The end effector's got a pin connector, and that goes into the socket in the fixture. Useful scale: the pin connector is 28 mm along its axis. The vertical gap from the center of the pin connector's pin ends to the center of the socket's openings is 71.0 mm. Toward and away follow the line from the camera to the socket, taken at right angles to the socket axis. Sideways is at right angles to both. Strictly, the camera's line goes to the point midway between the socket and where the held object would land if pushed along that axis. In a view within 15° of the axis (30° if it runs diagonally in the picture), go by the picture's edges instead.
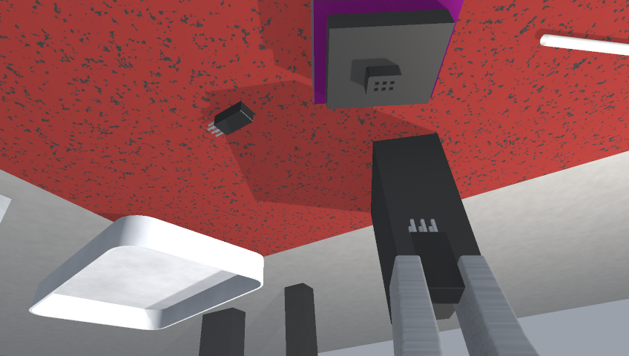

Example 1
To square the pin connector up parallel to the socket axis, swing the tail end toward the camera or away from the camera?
Away
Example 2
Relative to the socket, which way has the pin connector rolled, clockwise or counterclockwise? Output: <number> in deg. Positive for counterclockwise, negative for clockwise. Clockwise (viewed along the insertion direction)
0
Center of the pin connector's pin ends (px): [421, 223]
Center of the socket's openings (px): [383, 86]
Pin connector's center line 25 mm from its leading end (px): [439, 285]
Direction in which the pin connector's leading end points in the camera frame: [0.01, -0.64, 0.77]
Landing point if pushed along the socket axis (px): [383, 86]
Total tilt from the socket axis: 16°
